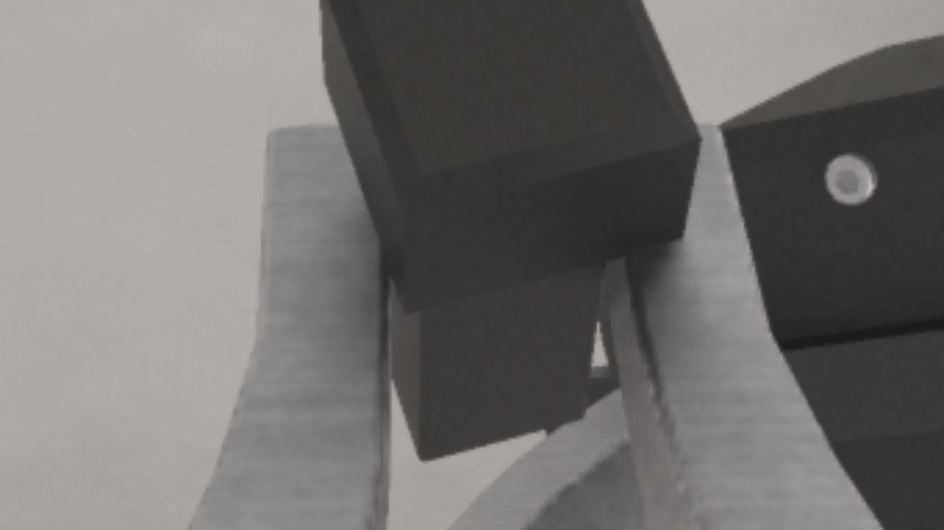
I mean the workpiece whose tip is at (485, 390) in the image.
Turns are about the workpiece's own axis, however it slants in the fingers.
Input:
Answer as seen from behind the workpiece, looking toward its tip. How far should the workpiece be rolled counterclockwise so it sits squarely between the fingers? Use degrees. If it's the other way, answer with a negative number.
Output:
-16
